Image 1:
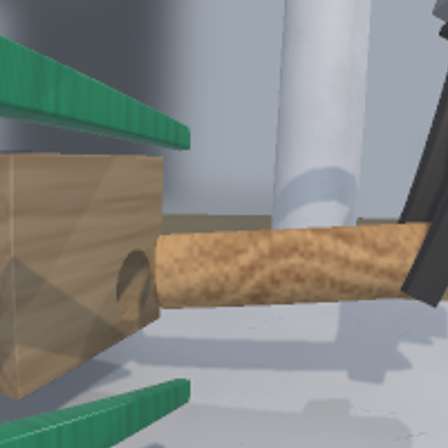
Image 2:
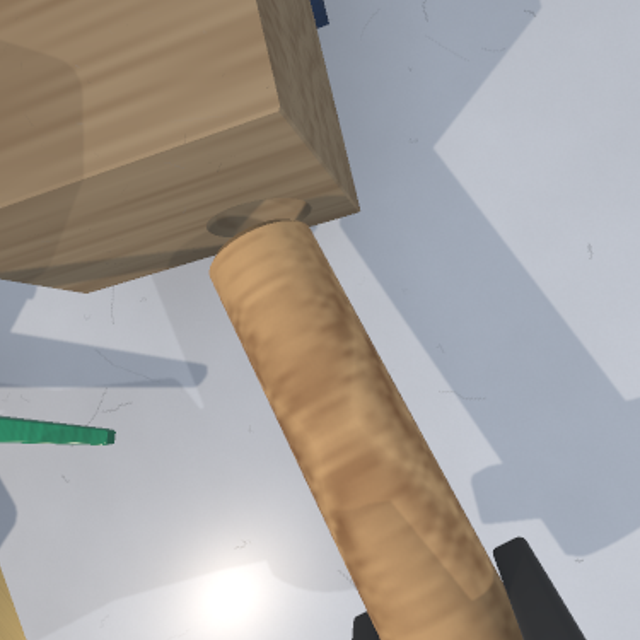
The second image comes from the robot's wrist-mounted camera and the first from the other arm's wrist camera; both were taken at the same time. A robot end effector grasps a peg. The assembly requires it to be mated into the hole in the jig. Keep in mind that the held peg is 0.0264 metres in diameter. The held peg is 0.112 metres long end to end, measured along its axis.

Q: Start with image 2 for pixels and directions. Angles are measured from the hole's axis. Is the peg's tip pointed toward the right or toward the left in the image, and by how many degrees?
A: Toward the left, 13°
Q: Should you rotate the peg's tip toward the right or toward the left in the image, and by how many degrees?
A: Toward the right, 13°
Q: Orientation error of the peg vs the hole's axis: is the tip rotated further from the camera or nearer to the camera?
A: Further
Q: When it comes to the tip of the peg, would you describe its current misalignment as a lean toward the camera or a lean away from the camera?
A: Away
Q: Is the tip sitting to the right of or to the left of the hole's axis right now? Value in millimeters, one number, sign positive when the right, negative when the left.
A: -2
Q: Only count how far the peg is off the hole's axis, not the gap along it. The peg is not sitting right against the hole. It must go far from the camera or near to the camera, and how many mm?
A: Far from the camera, by 6 mm.
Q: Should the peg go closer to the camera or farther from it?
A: Farther
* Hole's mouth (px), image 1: (134, 285)
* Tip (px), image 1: (156, 272)
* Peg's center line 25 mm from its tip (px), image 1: (227, 269)
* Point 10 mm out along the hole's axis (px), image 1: (159, 288)
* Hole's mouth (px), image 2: (259, 219)
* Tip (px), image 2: (258, 248)
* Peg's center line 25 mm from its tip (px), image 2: (303, 338)
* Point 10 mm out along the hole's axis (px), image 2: (267, 257)
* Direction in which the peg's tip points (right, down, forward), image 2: [-0.45, -0.85, 0.27]
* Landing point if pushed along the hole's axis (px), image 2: (250, 213)
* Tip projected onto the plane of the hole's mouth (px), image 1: (134, 269)
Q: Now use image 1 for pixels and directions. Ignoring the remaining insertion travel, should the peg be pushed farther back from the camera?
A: Yes.
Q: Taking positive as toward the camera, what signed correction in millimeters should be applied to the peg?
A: -1 mm
